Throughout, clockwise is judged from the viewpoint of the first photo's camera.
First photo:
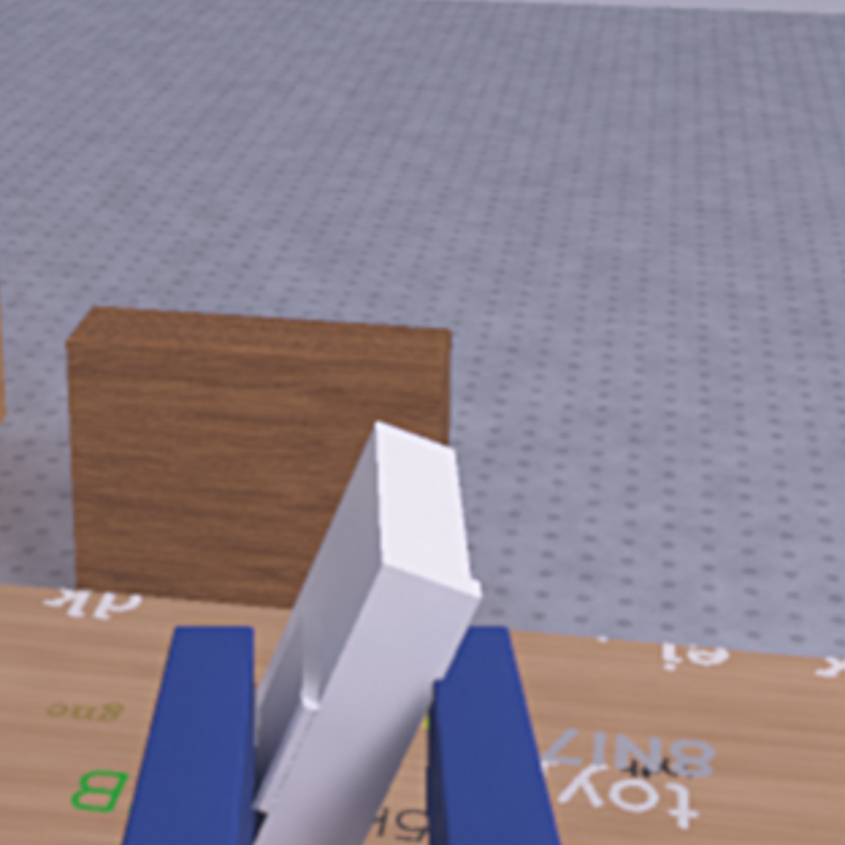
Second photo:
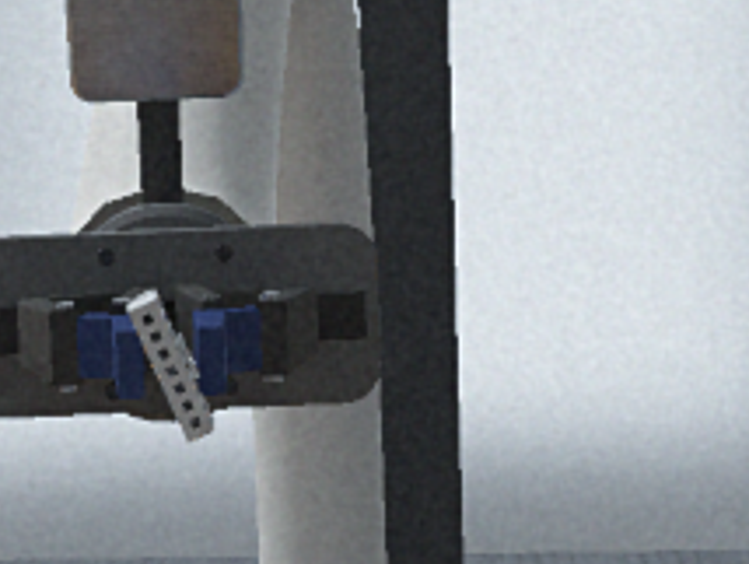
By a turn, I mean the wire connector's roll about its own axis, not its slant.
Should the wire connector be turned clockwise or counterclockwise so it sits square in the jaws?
Counterclockwise
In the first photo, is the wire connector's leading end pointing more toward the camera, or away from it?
Away
